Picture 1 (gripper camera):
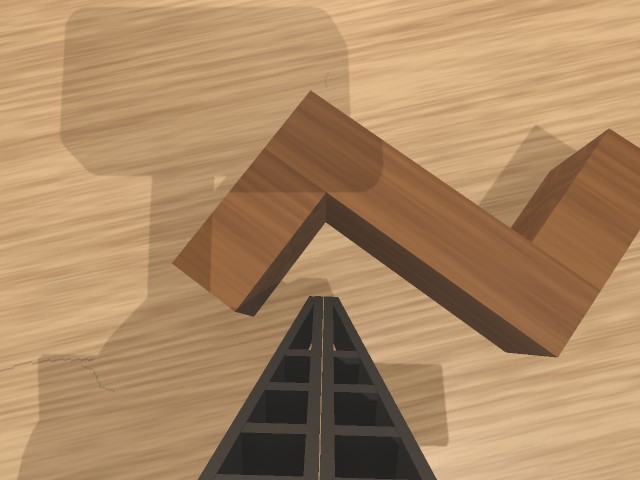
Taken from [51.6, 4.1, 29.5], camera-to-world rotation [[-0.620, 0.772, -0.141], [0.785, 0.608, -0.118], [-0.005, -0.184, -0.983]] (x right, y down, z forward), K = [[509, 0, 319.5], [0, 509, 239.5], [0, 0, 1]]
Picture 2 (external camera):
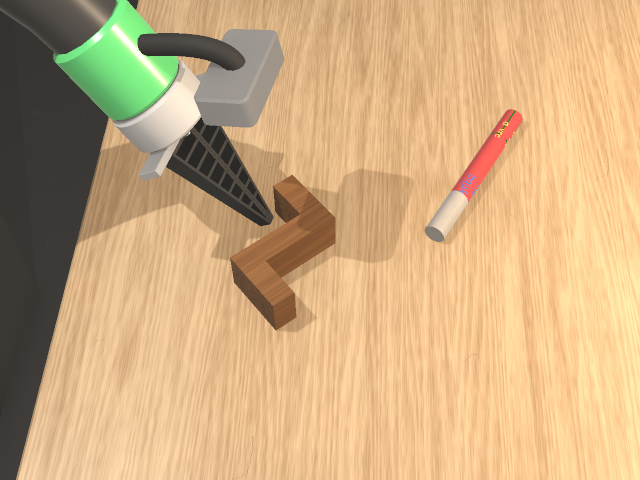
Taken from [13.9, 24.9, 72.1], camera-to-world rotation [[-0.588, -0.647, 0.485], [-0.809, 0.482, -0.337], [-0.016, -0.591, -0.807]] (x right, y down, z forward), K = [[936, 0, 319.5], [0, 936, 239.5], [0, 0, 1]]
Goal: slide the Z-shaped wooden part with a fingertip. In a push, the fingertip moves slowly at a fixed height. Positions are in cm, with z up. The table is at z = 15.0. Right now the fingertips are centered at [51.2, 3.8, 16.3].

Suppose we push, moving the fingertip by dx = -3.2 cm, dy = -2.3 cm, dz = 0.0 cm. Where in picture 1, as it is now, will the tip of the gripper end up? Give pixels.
[329, 167]

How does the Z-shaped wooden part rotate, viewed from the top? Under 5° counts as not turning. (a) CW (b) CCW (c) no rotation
a

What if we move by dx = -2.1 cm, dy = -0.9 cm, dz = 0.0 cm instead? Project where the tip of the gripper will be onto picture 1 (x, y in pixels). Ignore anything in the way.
[347, 230]
